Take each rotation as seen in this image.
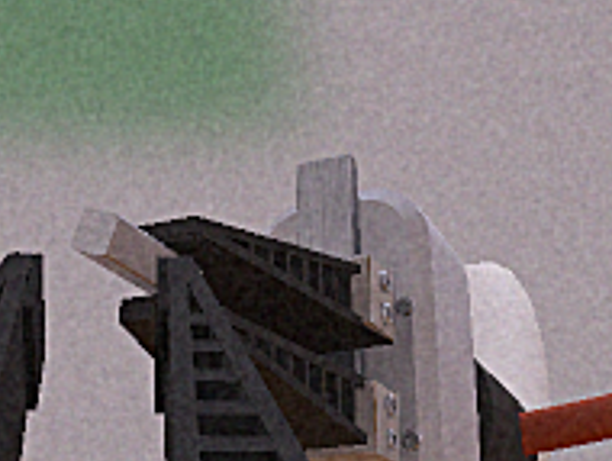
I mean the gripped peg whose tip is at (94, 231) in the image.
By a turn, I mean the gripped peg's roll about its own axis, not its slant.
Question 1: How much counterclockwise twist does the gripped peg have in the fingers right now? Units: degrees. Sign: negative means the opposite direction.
-19.9
